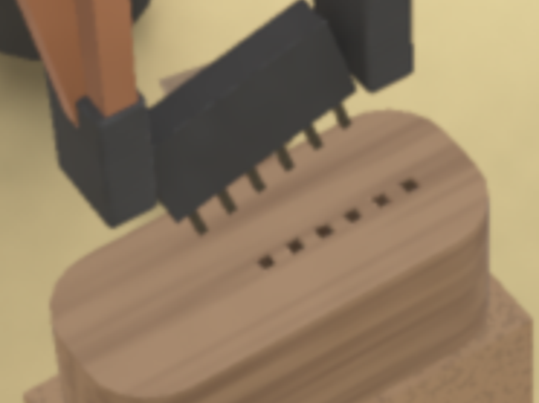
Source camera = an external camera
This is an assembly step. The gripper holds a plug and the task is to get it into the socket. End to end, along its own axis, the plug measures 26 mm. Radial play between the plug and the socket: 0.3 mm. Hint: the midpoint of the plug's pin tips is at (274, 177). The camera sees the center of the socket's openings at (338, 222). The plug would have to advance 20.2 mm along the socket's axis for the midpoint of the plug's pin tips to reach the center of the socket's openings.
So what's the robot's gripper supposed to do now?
Swing the plug's rear end 13 degrees right and 7 degrees away from the camera, pivoting on its leading end. Shift the plug 9 mm right and 8 mm away from the camera. Then push it straight in.

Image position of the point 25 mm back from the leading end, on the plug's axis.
(223, 80)

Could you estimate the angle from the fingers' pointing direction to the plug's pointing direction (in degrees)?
15 degrees

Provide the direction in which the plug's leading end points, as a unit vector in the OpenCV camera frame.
[0.29, 0.59, 0.75]

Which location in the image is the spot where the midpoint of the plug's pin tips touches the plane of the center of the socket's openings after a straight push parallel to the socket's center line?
(280, 267)

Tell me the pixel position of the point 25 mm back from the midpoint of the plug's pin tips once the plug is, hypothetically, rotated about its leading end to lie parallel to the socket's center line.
(265, 57)
